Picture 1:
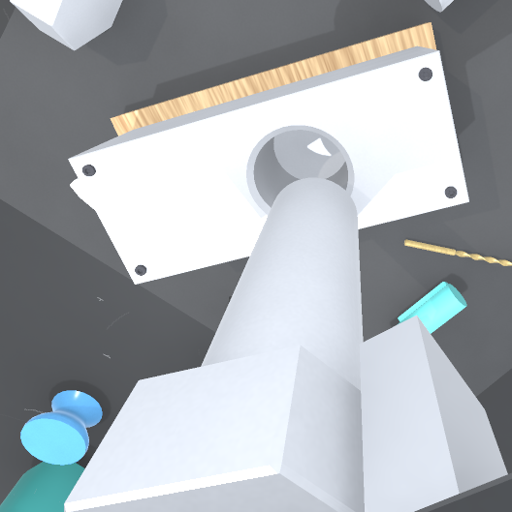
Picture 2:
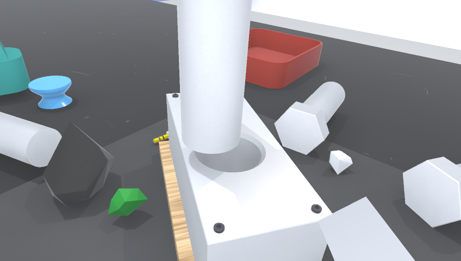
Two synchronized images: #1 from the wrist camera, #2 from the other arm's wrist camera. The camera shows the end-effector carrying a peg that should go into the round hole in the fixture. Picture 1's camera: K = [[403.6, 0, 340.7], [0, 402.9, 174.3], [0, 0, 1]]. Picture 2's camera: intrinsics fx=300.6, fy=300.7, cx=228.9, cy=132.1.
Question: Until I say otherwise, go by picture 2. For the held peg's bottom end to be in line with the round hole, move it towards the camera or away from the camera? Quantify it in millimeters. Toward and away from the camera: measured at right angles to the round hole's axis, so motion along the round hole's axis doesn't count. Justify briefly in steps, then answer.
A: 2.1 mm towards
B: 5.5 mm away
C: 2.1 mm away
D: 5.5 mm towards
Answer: Picture 2: tip at (211,136), round hole at (230,149)
Picture 1: tip at (314,218), round hole at (300,178)
Let g be the gap along the axis, d the offset away from picture 2's camera, and s the offset to the right in picture 2
s ≈ -9.4 mm
In picture 2 it looks 5.4 mm out along the axis: 0.82 g + 0.57 d + 0.02 s = 5.4
In picture 1 it looks 8.2 mm across the axis (right is positive): -0.95 d - 0.32 s = 8.2
Solving: g = 10.6 mm, d = -5.5 mm
Final answer: B
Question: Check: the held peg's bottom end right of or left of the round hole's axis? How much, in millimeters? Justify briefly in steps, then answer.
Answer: Tip at (211,136), round hole at (230,149)
Gap along the axis ≈ 10.6 mm
Pushed straight in, it lands at (210,155)
Its miss has a component of 19.1 px left
Scale that way ≈ 2.03 px/mm
Offset = 19.1 / 2.03 = 9.4 mm
Final answer: 9.4 mm left
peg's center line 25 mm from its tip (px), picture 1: (306,260)
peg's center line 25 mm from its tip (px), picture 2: (212,86)
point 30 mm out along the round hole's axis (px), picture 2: (233,94)
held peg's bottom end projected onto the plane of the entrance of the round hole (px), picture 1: (316,204)
